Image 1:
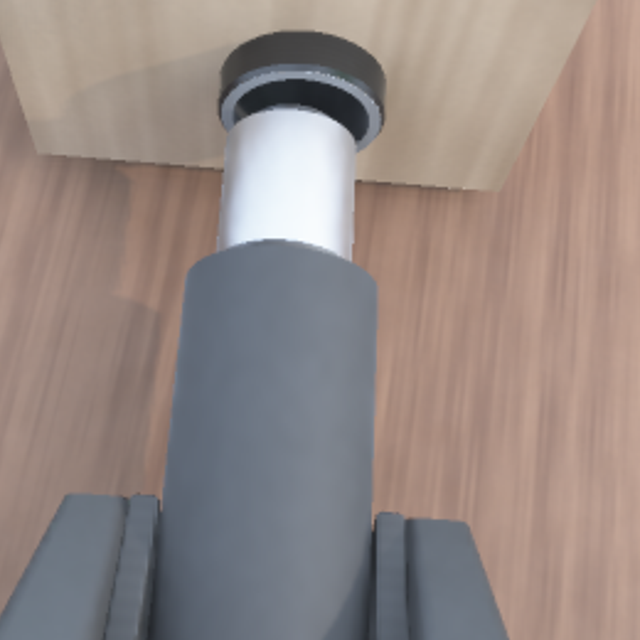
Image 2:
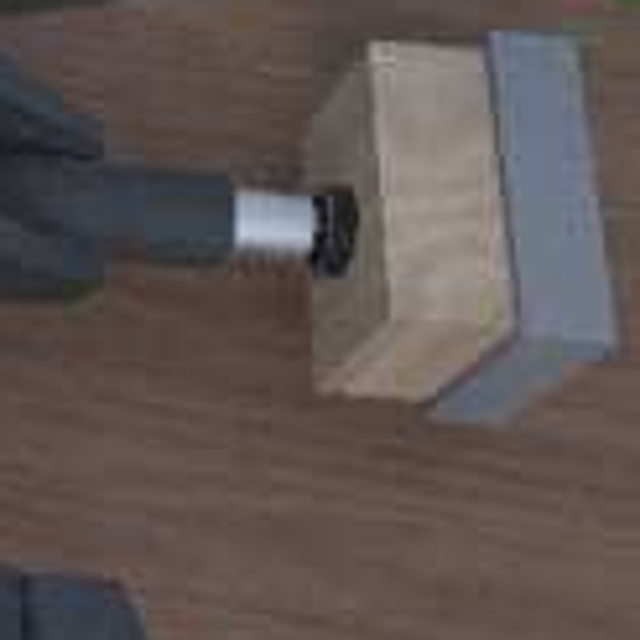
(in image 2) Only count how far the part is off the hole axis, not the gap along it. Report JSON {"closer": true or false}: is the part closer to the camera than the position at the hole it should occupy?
{"closer": false}
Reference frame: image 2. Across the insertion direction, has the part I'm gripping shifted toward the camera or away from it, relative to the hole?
It has shifted away from the camera.
